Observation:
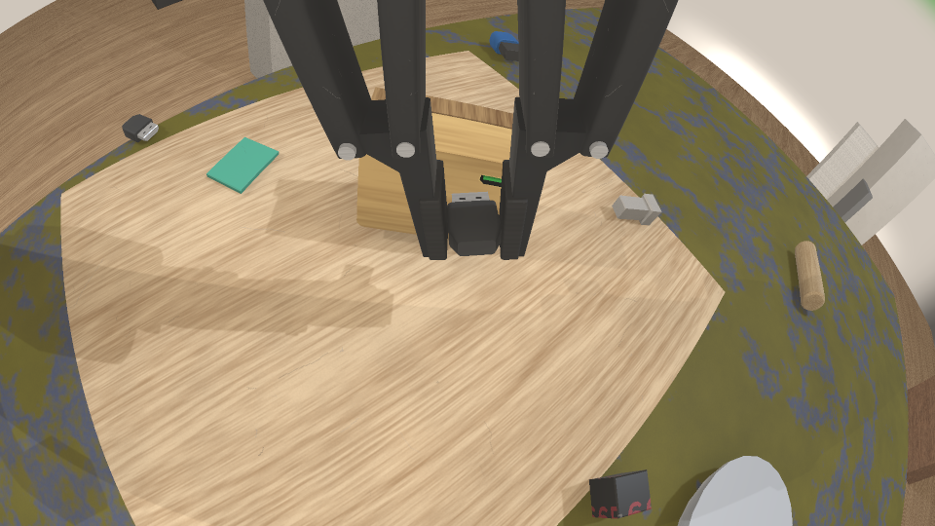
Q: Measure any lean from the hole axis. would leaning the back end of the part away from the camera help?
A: yes
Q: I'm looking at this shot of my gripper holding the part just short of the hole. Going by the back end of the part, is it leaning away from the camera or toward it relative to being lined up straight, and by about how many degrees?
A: Toward the camera, 15°
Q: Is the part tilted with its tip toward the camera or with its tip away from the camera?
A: It's tilted 15° with its tip away from the camera.
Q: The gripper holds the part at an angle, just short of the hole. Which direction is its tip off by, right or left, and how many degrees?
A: Left, 5 degrees
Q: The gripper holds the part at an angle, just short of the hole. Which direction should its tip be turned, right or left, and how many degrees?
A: Right, 5 degrees
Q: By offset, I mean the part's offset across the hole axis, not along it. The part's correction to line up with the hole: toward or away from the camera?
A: Away
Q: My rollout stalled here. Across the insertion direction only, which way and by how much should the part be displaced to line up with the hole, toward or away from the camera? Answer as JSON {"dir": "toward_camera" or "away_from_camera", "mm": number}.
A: {"dir": "away_from_camera", "mm": 3.7}
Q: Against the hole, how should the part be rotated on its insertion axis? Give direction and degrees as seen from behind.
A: Clockwise 15°
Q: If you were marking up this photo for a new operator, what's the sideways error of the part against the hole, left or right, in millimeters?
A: Left, 10.9 mm
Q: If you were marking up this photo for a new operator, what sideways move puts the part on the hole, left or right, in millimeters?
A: Right, 10.9 mm
